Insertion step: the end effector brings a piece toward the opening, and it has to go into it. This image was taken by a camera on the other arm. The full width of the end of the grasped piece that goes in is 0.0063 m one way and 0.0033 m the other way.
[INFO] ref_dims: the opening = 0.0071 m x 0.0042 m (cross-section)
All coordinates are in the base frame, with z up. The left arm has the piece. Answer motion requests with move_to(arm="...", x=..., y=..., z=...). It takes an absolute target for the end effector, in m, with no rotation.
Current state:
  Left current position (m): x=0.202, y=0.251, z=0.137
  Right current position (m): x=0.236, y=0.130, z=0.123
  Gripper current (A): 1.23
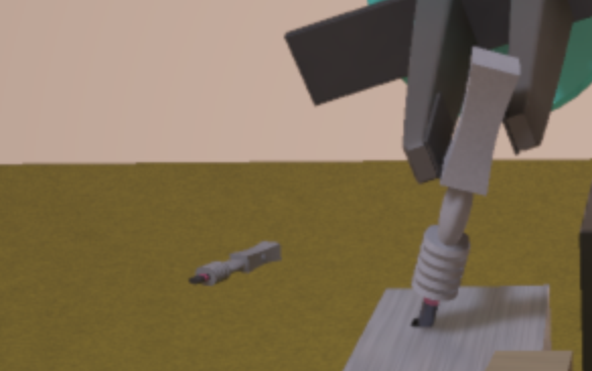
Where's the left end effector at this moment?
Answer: x=0.202, y=0.251, z=0.137
